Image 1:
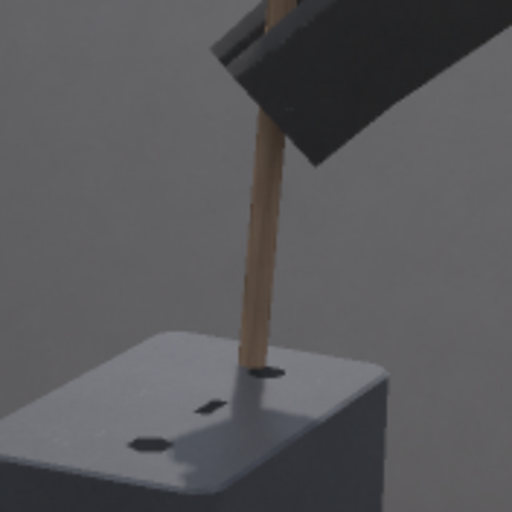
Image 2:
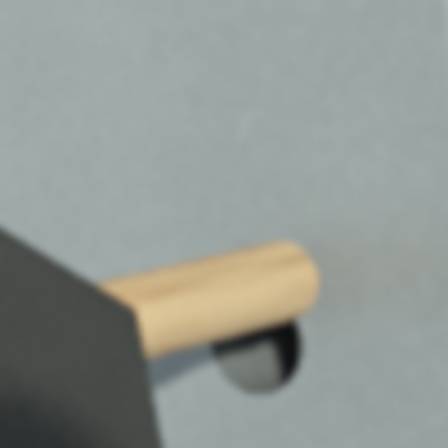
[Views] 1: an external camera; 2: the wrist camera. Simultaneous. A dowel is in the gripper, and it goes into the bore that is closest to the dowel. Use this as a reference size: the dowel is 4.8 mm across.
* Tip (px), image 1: [251, 364]
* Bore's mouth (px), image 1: [266, 372]
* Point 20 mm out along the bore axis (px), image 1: [270, 261]
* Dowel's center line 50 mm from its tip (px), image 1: [275, 82]
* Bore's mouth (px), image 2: [256, 343]
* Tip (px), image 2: [281, 280]
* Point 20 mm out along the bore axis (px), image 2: [68, 380]
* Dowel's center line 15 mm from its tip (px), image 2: [155, 312]
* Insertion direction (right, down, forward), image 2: [0.67, -0.03, 0.75]
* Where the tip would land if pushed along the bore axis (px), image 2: [283, 280]
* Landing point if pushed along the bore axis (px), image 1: [251, 365]
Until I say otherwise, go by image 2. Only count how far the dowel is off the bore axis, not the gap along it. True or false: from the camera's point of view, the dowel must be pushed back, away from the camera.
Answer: True
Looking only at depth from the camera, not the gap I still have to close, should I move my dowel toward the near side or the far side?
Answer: Toward the far side.
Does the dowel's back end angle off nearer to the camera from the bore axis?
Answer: Yes
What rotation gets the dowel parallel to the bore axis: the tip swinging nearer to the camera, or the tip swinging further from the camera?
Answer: Nearer
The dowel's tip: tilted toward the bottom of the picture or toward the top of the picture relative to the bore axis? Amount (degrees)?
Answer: Up, 2°
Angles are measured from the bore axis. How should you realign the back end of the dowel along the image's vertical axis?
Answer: Tilt it up
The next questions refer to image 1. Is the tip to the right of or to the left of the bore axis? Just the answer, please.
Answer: Left
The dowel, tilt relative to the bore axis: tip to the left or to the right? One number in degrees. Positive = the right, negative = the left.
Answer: -3
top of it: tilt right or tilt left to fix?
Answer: left
